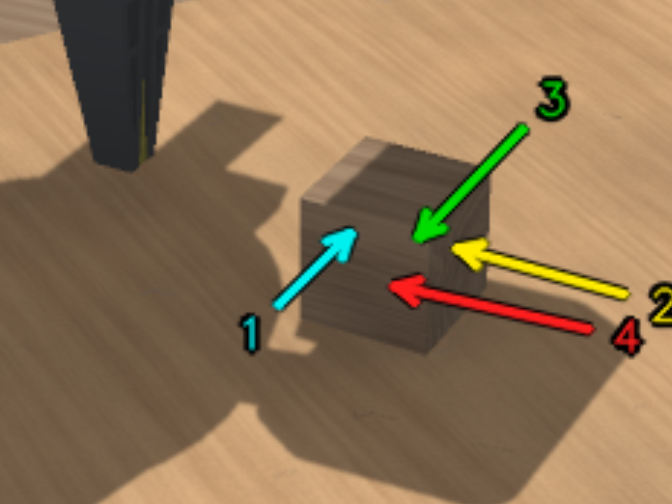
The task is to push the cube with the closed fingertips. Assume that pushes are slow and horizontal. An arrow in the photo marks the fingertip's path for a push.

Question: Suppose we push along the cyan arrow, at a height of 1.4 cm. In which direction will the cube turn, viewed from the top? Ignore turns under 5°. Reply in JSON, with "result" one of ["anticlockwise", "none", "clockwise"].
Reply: {"result": "clockwise"}
